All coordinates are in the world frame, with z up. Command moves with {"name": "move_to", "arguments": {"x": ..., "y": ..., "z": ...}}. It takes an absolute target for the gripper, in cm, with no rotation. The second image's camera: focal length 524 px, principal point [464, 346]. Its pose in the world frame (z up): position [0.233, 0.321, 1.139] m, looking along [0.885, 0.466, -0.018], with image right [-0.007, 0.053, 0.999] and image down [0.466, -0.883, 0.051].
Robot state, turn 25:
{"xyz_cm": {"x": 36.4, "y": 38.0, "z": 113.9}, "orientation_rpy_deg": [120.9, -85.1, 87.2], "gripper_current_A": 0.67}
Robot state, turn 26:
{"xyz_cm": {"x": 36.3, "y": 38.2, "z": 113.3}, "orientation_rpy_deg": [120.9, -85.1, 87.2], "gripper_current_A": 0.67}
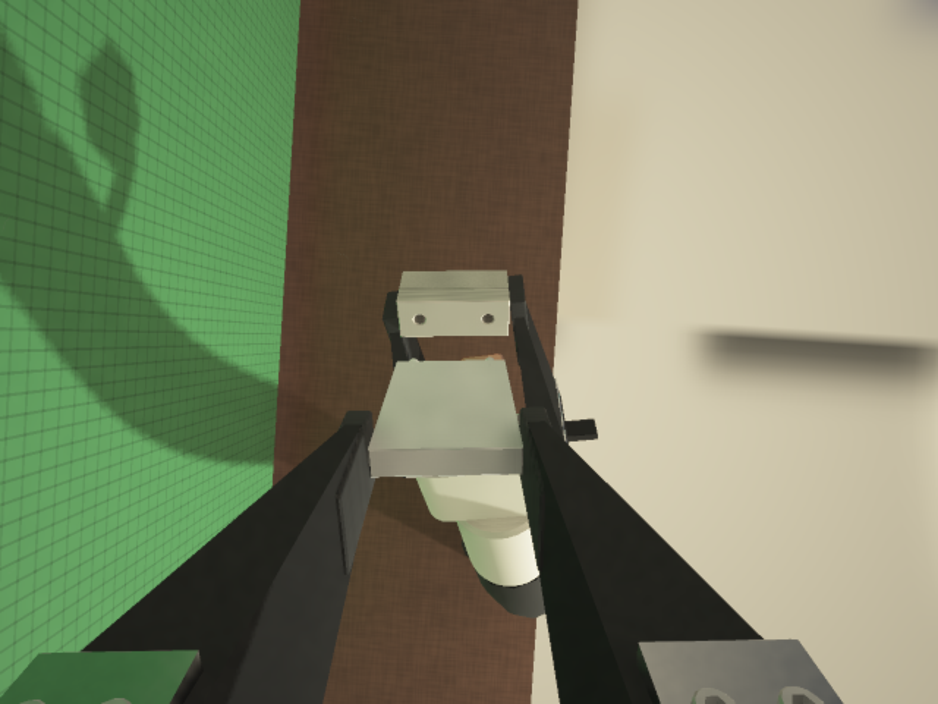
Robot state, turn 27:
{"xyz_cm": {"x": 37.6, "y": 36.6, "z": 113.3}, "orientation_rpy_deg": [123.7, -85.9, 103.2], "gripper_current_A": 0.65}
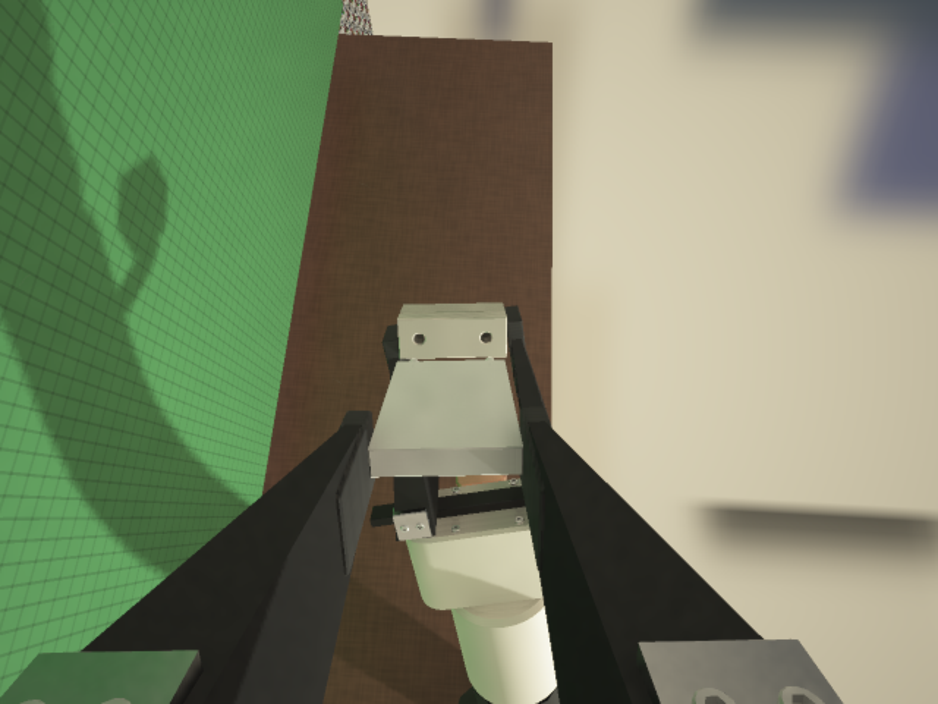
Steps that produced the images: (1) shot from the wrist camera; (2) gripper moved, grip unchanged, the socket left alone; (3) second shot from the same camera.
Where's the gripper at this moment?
{"x": 37.6, "y": 36.6, "z": 113.3}
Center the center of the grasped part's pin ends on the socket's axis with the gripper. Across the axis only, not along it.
{"name": "move_to", "arguments": {"x": 37.6, "y": 36.6, "z": 113.3}}
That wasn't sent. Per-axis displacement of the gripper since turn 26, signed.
{"x": 1.3, "y": -1.6, "z": 0.0}
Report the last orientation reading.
[123.7, -85.9, 103.2]
